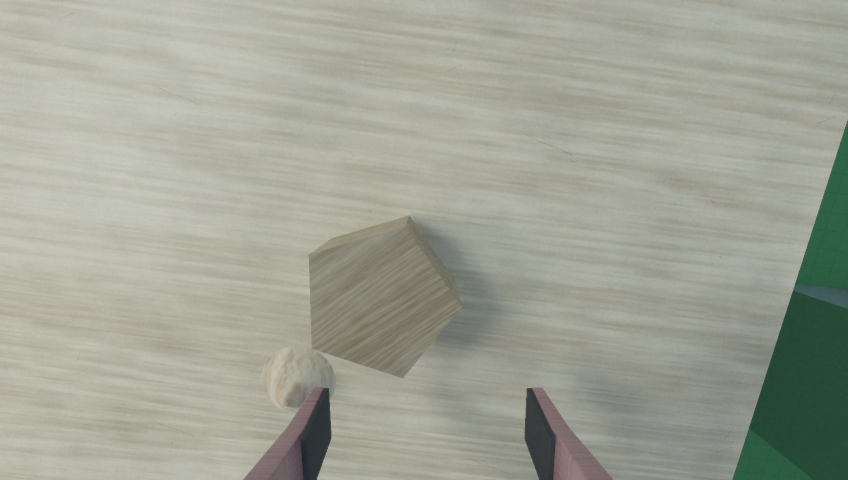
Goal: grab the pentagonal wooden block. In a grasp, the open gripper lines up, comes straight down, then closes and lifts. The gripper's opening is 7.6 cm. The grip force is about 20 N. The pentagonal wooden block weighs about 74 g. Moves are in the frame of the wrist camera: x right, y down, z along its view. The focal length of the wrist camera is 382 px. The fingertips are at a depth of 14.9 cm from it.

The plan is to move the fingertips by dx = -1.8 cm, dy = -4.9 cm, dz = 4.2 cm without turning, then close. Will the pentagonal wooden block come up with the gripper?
Yes

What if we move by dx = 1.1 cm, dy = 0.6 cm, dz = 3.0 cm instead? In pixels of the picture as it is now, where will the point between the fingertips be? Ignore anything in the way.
(449, 397)

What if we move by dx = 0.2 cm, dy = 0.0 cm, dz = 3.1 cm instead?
(431, 382)
